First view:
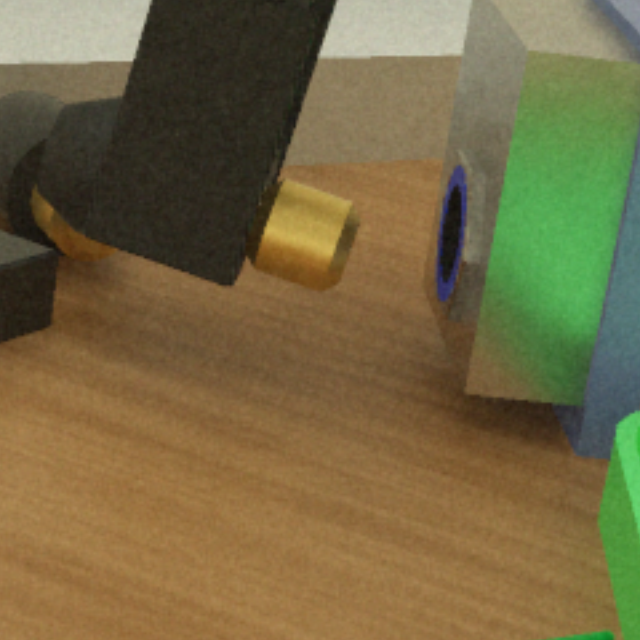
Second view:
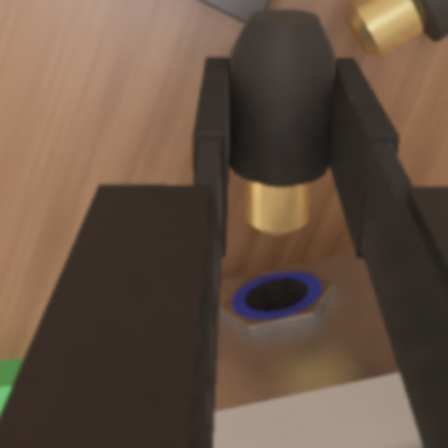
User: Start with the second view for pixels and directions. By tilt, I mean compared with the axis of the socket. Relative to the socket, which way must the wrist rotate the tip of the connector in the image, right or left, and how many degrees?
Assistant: Right, 12.0 degrees
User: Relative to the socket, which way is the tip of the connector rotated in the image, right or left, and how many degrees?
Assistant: Left, 12.0 degrees
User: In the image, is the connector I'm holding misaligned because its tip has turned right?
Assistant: No
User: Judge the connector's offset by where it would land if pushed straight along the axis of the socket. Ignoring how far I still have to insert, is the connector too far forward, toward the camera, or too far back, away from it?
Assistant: It's too far back.
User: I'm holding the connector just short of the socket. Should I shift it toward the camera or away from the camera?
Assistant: I should shift it toward the camera.
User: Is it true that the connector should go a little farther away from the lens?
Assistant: No
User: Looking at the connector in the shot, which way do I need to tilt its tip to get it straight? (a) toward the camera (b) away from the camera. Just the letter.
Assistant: a
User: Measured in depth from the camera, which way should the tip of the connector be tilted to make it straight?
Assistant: Toward the camera
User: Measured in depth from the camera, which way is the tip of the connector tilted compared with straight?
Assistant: Away from the camera
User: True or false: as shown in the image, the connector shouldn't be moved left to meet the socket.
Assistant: False
